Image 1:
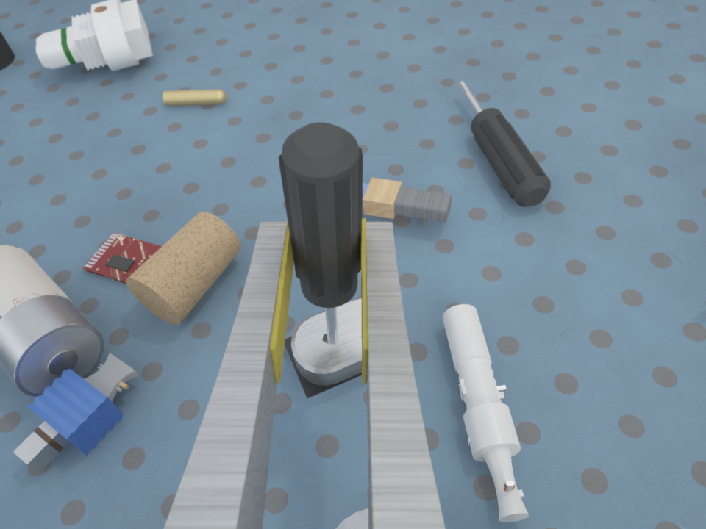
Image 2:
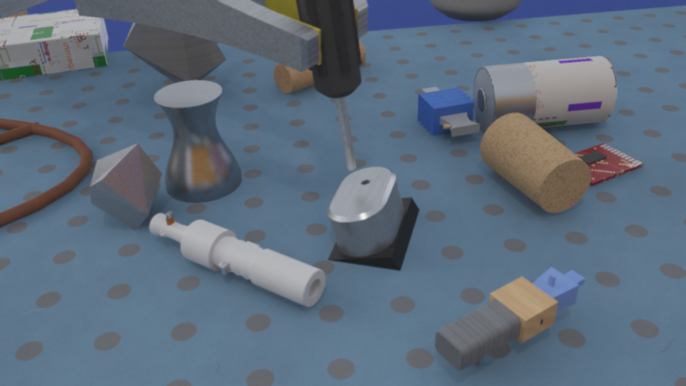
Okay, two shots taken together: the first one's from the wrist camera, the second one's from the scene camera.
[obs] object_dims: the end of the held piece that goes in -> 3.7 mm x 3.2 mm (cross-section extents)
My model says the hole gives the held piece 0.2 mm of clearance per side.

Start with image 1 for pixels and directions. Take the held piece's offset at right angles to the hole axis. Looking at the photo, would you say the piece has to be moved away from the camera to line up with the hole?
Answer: Yes
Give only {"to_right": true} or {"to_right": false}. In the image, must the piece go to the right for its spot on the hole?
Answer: {"to_right": false}
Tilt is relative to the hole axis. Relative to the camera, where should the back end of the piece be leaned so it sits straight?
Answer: Toward the camera
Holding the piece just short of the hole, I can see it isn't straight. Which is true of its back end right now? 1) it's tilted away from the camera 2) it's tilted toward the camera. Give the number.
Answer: 1
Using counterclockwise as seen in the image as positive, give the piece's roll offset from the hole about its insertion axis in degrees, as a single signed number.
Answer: -24
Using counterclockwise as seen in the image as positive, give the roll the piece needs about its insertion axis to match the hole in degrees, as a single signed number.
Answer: 24
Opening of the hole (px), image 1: x=327, y=338
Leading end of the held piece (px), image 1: x=333, y=340
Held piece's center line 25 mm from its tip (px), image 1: x=330, y=302
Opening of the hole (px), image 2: x=365, y=182
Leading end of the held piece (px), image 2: x=351, y=168
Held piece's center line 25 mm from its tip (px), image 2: x=342, y=110
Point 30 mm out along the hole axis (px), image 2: x=346, y=112
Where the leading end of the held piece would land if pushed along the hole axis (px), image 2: x=356, y=183
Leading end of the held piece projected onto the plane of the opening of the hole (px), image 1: x=333, y=346
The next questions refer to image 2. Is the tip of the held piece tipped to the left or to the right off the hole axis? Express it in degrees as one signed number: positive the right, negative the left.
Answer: -6
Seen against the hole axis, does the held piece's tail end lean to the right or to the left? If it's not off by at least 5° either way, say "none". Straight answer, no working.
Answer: Right
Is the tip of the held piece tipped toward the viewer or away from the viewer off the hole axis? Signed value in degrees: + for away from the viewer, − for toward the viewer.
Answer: 6
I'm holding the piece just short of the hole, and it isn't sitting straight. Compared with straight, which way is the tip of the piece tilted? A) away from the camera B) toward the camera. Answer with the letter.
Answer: A
